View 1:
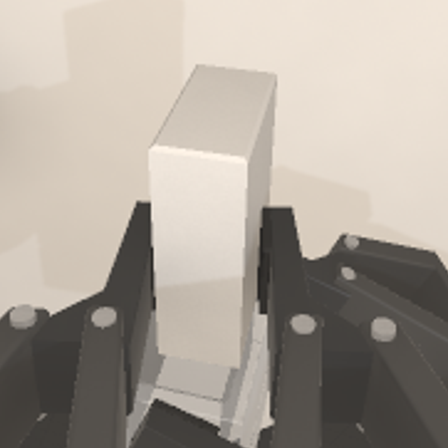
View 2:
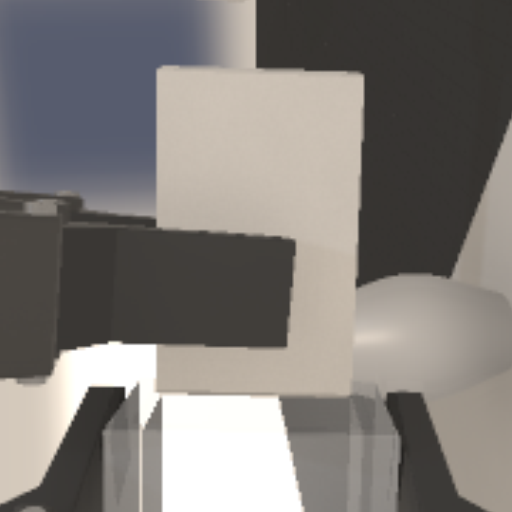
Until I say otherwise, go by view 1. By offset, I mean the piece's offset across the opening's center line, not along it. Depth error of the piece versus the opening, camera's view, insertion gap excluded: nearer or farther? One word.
nearer
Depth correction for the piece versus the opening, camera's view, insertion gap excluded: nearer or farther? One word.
farther
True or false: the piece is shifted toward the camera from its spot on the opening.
True
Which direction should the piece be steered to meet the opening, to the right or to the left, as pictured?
It should be steered to the left.
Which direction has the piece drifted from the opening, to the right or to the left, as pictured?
It has drifted to the right.
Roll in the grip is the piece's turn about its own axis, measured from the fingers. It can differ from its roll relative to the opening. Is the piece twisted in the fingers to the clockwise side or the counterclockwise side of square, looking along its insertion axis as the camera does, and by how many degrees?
the clockwise side, 10 degrees
